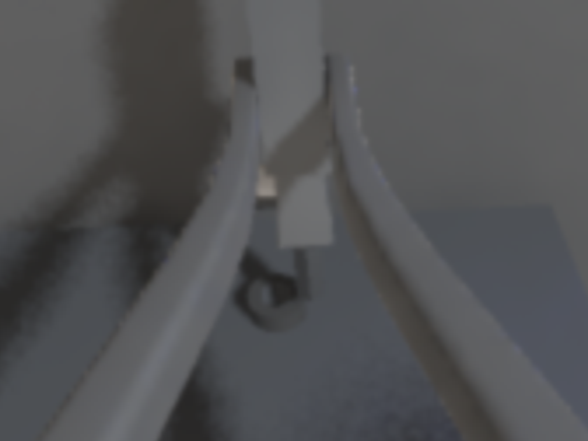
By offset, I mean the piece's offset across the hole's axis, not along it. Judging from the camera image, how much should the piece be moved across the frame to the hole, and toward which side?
4.6 mm toward the left
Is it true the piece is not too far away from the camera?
Yes
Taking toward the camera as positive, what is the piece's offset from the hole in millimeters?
2.3 mm
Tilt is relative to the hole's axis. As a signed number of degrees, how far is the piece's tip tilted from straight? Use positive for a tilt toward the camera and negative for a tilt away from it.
+4°
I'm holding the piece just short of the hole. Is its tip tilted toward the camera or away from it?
Toward the camera.
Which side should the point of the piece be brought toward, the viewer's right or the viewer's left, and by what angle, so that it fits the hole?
The viewer's left, 2°
